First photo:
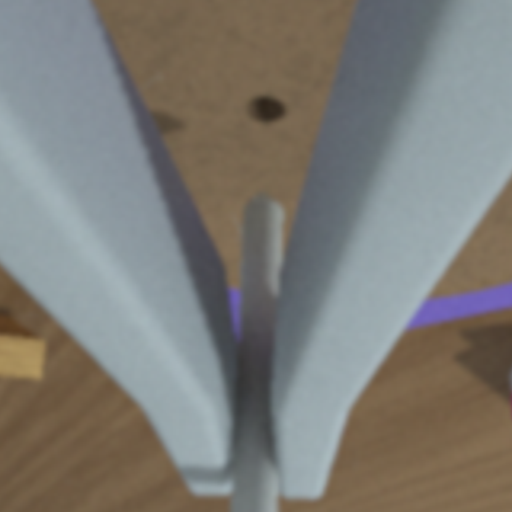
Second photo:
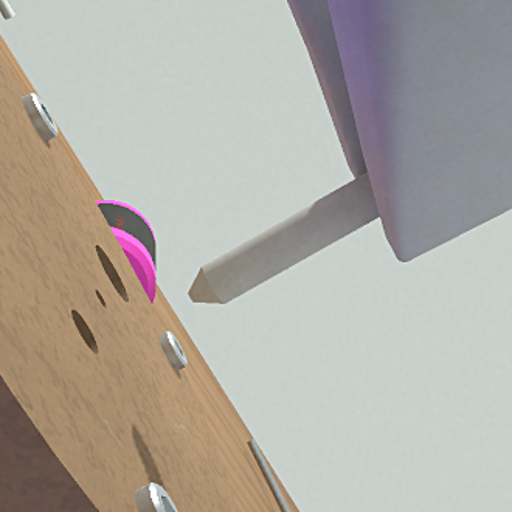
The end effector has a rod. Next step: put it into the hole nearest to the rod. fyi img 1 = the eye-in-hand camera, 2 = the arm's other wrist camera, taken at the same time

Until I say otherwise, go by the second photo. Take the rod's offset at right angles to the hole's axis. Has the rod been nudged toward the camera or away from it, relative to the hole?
Away from it

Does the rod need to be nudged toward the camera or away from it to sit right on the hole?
Toward it

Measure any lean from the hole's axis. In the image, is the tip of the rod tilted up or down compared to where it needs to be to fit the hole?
down

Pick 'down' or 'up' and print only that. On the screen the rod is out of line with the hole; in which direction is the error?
down

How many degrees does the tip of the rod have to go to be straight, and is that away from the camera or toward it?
4°, toward the camera

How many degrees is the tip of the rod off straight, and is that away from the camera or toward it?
4°, away from the camera
